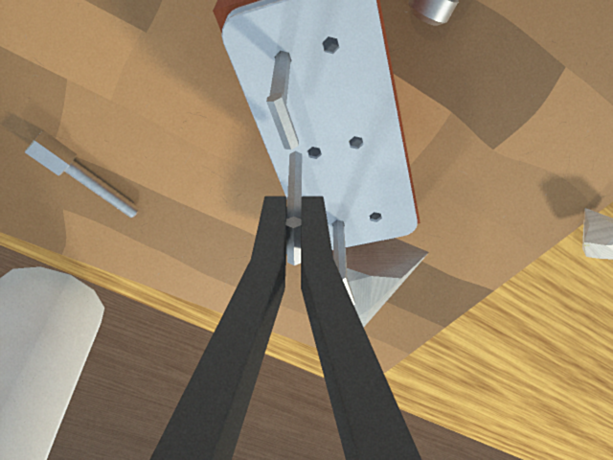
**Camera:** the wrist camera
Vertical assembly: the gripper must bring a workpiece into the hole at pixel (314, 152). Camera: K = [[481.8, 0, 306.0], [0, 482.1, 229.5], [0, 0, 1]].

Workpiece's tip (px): [295, 156]
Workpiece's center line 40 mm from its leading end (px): [293, 231]
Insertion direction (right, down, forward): [0.01, -0.67, 0.74]
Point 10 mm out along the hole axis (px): [314, 167]
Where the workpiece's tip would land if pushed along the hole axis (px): [296, 141]

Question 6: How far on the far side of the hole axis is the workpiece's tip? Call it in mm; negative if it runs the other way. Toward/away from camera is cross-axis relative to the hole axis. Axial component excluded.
-4.6

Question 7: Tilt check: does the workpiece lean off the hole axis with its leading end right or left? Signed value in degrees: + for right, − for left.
-1

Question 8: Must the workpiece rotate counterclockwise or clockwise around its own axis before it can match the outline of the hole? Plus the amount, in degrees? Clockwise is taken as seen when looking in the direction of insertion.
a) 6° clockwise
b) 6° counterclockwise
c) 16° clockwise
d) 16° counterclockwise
d

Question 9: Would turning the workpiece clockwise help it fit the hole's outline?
No.
